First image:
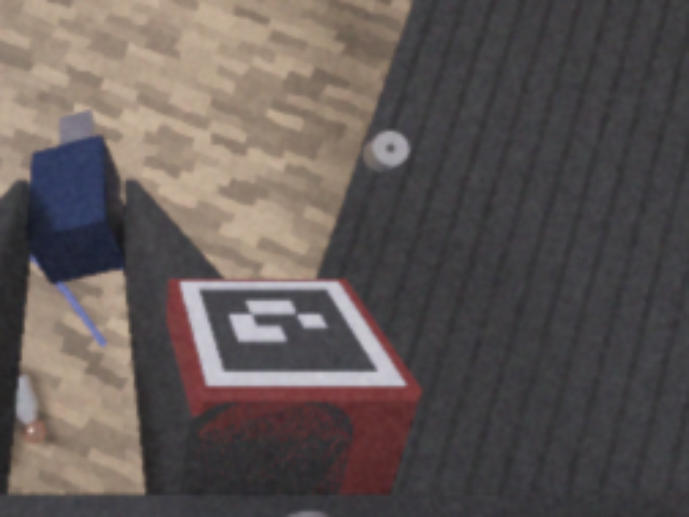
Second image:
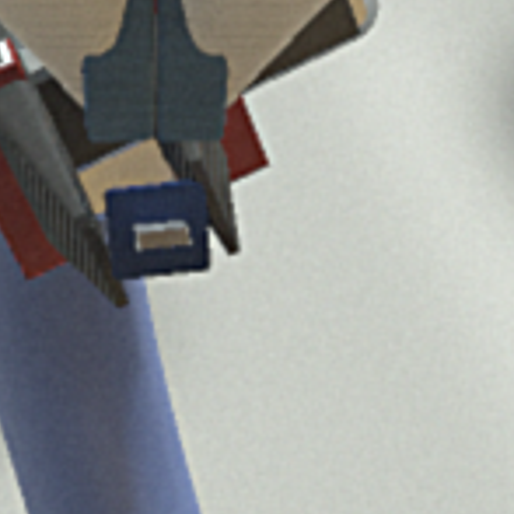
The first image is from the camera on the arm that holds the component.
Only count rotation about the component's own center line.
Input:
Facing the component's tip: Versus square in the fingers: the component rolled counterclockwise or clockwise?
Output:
Clockwise

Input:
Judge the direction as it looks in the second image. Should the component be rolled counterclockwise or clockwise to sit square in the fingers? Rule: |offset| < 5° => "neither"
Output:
Counterclockwise

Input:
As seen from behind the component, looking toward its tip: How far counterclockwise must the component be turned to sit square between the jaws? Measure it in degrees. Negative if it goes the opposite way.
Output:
-19
